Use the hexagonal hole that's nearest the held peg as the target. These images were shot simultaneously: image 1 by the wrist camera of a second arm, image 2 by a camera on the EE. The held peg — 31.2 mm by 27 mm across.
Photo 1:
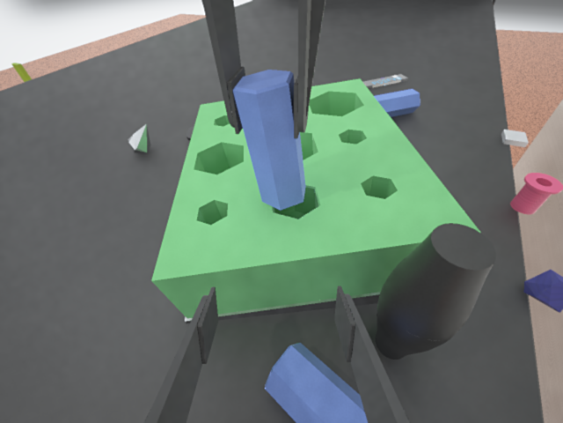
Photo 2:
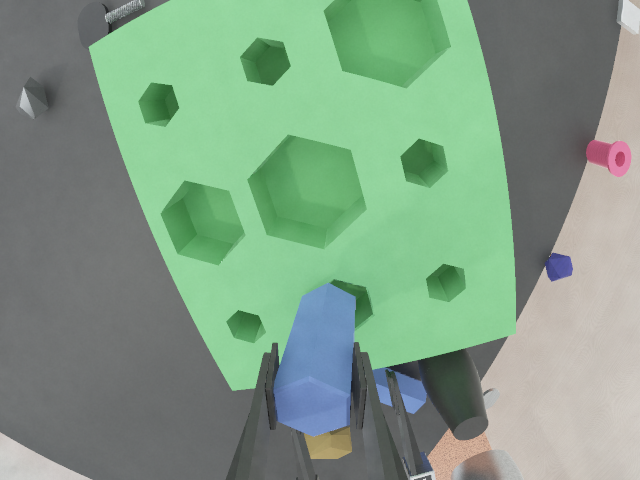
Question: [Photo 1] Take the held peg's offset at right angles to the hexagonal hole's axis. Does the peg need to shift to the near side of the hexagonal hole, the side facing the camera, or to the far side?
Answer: near
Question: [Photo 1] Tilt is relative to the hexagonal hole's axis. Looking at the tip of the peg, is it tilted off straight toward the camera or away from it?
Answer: Toward
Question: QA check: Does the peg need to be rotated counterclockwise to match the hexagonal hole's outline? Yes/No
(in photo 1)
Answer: Yes
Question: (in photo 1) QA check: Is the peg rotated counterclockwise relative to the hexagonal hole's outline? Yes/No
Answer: No
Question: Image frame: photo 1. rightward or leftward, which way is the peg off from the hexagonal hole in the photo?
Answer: leftward
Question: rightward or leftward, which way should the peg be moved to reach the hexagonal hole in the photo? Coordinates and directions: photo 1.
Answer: rightward
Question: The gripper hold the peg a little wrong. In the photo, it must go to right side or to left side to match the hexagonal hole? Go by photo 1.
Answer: Right side
